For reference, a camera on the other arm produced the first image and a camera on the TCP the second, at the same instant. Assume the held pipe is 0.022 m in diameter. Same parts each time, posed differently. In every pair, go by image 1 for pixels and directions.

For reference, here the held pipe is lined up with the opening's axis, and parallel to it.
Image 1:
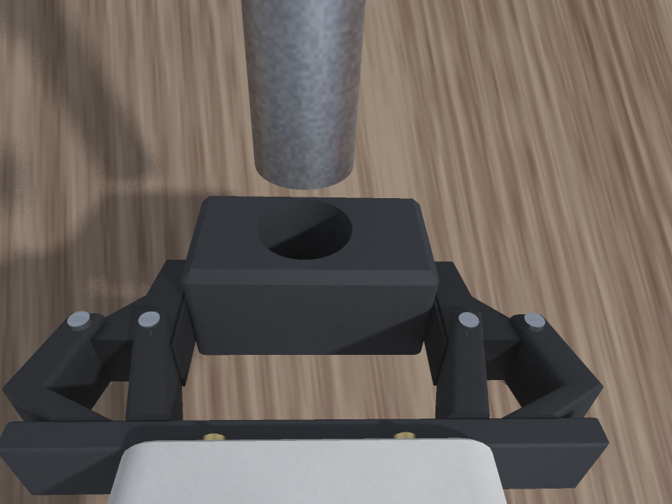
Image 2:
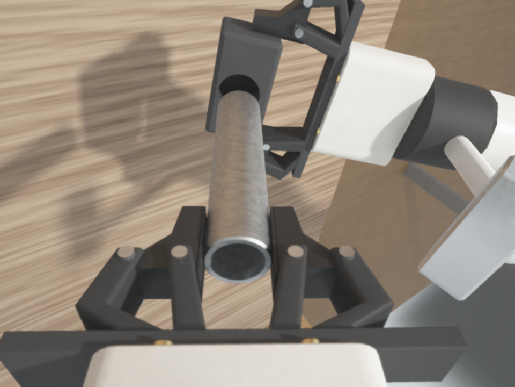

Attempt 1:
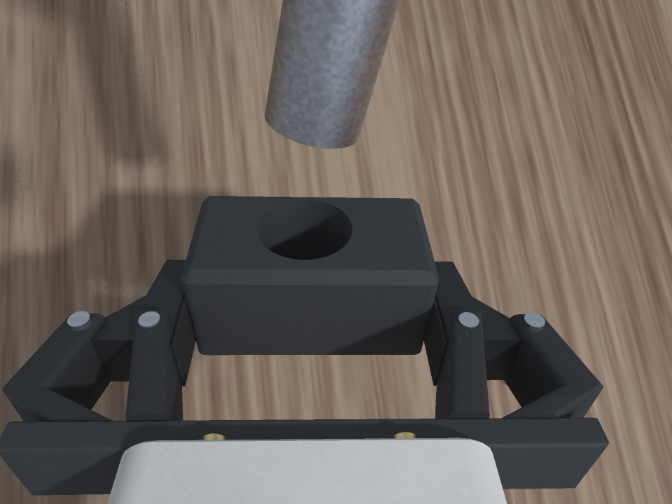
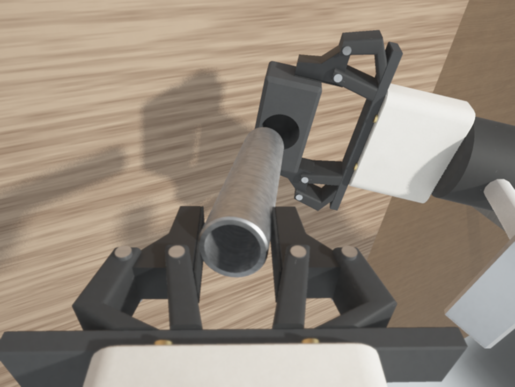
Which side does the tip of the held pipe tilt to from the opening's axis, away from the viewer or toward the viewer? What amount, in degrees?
Toward, 2°

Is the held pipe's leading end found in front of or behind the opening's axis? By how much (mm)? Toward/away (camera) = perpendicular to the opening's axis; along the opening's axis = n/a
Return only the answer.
Behind, 7.9 mm
